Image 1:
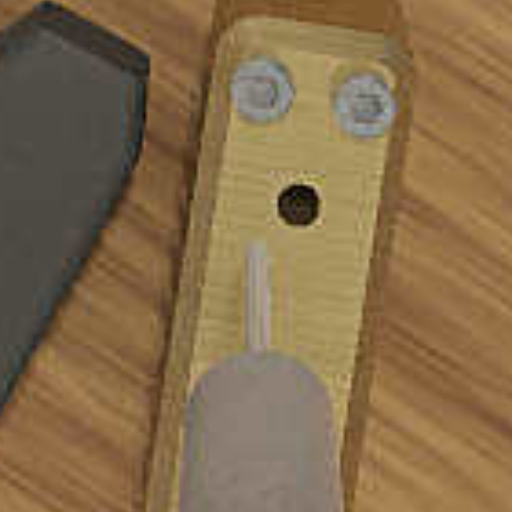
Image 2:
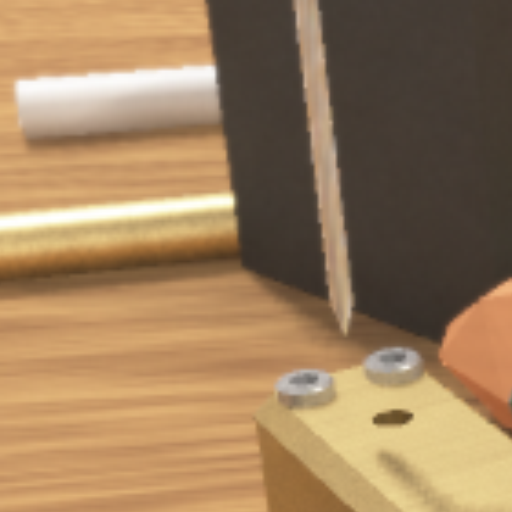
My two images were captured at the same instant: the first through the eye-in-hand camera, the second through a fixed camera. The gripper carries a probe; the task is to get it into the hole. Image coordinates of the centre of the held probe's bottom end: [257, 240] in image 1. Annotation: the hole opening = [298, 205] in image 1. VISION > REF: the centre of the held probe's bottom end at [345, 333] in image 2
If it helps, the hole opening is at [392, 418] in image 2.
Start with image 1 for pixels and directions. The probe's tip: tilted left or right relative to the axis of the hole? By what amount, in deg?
0°
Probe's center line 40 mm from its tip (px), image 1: [259, 460]
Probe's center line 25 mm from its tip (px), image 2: [313, 60]
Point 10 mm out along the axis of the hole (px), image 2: [381, 317]
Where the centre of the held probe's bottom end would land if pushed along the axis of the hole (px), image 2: [356, 428]
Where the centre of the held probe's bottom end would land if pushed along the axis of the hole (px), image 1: [256, 201]
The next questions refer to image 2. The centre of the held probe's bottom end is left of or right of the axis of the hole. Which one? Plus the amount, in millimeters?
Left, 3 mm
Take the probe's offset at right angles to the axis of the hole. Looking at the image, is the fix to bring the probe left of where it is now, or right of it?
The fix is to bring it right.
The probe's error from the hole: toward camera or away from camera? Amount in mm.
Toward camera, 1 mm.
